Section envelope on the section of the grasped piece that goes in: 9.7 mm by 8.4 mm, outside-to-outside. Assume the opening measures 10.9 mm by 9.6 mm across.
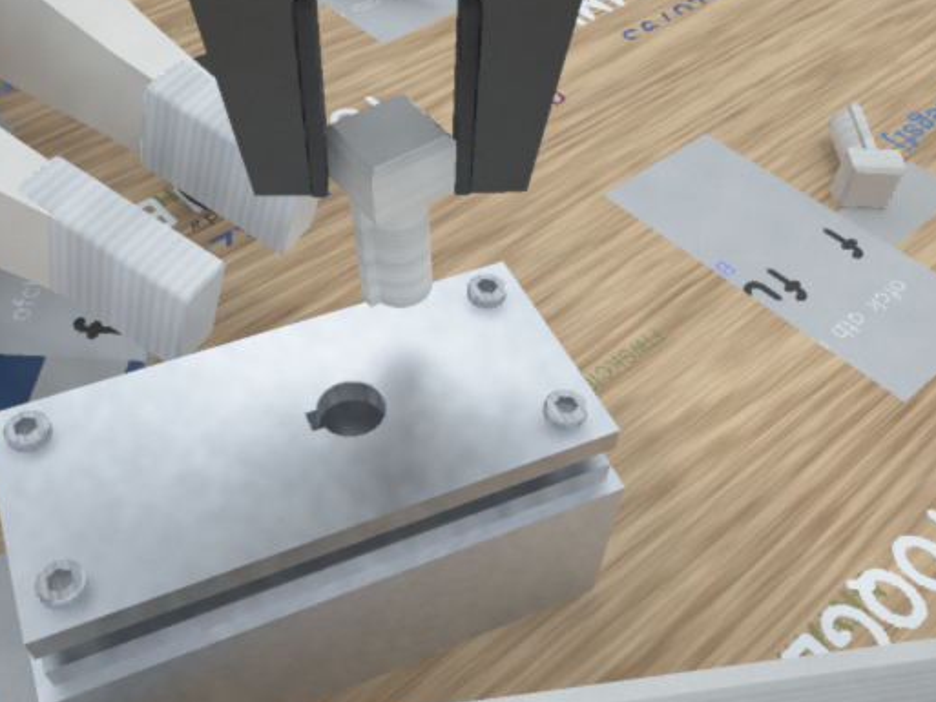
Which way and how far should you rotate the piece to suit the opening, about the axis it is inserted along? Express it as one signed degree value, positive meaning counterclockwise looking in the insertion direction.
-10°

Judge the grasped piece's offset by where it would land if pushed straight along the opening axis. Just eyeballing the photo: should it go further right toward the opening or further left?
It should go further left.

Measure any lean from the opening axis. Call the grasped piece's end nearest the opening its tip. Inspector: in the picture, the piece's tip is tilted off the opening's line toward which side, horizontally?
Right

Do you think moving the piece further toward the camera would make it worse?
No

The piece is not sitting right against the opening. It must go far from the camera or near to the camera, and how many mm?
Near to the camera, by 12.1 mm.

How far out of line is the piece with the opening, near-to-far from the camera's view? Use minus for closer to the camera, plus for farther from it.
+12.1 mm
